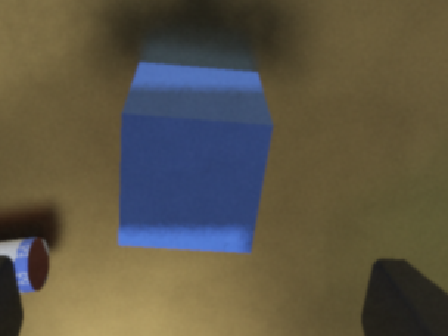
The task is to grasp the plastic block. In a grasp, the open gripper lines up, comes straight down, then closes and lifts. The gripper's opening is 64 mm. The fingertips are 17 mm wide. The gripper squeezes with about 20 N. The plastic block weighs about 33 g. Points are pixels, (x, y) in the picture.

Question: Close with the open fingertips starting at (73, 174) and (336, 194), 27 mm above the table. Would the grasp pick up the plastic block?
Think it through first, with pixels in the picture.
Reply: Way in: clear.
The fingers overlap it by 3 mm from their tips.
Width at the pads: 32 mm
Once gripped, the pads press on it head-on.
Weight: about 33 g
Center of mass: (192, 153), 1 mm horizontally from the middle of where it's gripped
The pads can hold that.
Answer: Yes
